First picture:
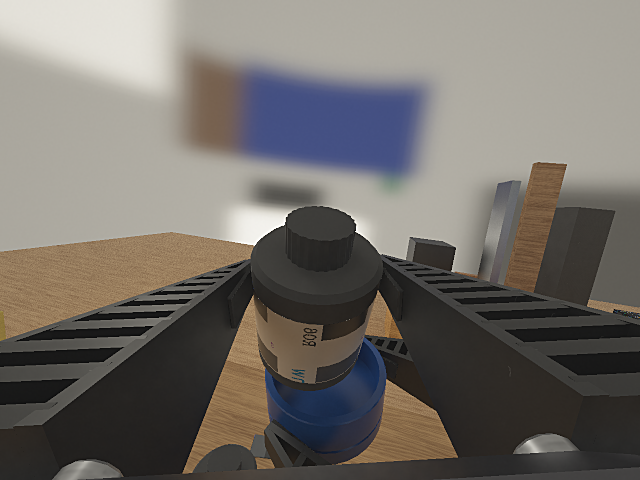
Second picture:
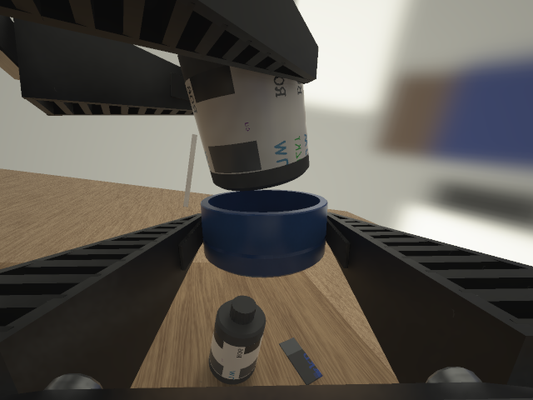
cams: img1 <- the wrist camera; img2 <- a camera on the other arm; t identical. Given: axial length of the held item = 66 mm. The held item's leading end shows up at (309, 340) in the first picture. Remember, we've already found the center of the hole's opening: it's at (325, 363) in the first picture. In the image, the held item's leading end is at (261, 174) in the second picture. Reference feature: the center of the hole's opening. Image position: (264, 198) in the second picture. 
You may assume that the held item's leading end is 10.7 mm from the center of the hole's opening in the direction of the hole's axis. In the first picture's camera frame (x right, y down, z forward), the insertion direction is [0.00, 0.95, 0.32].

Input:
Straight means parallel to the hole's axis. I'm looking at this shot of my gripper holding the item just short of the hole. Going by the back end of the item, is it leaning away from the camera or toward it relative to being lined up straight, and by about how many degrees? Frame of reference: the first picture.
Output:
Toward the camera, 14°
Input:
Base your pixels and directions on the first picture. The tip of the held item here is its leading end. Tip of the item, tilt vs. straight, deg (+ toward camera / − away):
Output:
-14°
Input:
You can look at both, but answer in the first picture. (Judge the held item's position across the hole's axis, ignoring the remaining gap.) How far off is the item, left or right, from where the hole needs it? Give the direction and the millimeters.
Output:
8 mm left
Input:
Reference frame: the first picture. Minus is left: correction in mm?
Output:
8 mm
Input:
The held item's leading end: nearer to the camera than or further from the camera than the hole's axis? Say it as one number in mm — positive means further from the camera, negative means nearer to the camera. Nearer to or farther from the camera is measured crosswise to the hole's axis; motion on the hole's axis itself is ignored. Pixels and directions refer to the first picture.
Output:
4
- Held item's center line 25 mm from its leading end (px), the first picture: (312, 304)
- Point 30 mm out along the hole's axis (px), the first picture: (325, 310)
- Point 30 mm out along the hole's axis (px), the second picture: (263, 131)
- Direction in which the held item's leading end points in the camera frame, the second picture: [0.16, 0.90, 0.39]
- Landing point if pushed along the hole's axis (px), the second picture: (261, 195)
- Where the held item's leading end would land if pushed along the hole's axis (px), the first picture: (309, 357)
